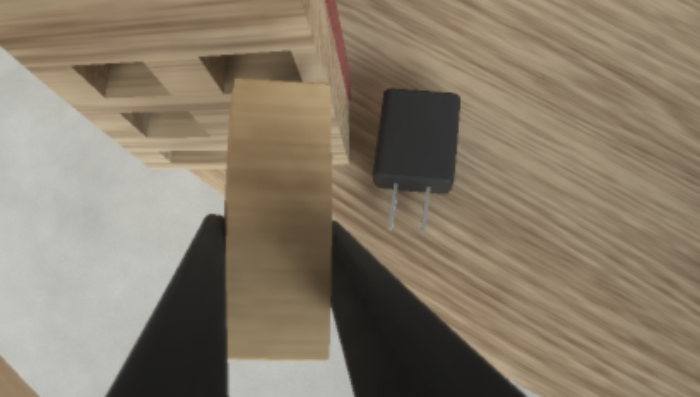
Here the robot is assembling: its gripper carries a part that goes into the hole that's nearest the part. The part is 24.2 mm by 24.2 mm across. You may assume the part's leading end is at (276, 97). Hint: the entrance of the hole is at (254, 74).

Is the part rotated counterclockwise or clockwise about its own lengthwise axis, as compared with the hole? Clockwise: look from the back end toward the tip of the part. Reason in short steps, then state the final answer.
Across its tip, its midline runs from (233, 94) to (319, 99)
Matched to the hole, that would run from (235, 99) to (320, 94)
So it's rolled about 19° clockwise
Final answer: Clockwise
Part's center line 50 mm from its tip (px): (271, 286)
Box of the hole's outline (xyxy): [198, 50, 305, 94]
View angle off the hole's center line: 64°

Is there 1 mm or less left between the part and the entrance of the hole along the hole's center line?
No
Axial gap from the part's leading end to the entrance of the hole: 7.9 mm
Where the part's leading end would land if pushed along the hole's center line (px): (277, 70)
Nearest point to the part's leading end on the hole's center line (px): (253, 100)
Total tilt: 3°
